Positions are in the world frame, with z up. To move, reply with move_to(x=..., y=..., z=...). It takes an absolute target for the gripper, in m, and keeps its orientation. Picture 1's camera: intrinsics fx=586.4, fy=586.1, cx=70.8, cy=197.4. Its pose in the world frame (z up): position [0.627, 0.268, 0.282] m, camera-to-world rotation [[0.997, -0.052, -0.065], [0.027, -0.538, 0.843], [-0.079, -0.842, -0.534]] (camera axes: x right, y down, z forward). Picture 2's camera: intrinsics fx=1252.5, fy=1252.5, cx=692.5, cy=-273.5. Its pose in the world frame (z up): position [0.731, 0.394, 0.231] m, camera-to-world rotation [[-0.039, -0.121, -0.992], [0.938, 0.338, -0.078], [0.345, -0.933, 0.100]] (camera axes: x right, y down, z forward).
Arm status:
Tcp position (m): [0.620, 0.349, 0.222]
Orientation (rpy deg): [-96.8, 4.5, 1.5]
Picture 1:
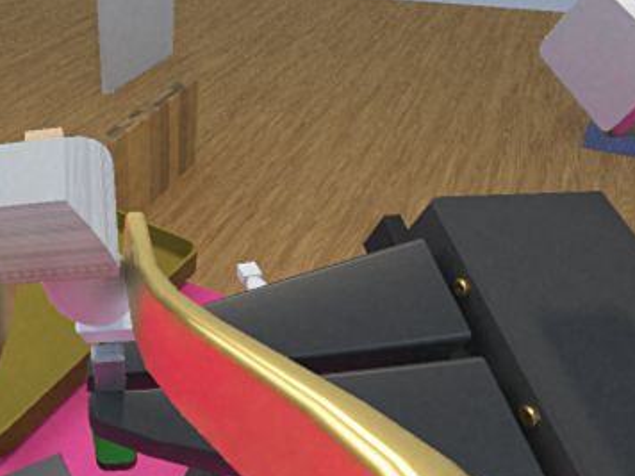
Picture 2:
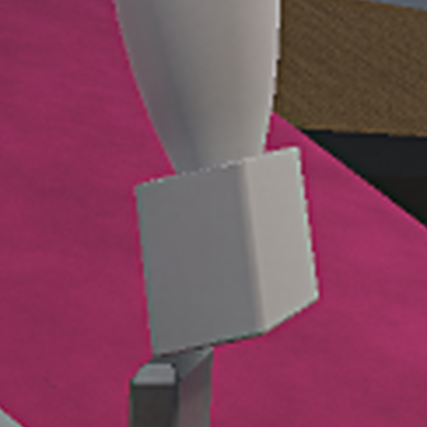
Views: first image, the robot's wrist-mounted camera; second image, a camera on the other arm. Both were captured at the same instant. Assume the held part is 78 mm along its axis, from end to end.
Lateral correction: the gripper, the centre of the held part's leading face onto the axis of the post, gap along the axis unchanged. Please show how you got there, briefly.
Now at [0.620, 0.349, 0.222]
Move by [-0.001, -0.006, -0.002]
x: 0.620 - 0.001 = 0.619
y: 0.349 - 0.006 = 0.343
z: 0.222 - 0.002 = 0.220
Answer: move_to(x=0.619, y=0.343, z=0.220)
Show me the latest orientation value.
[-96.8, 4.5, 1.5]
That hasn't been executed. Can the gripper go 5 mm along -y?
move_to(x=0.620, y=0.344, z=0.222)
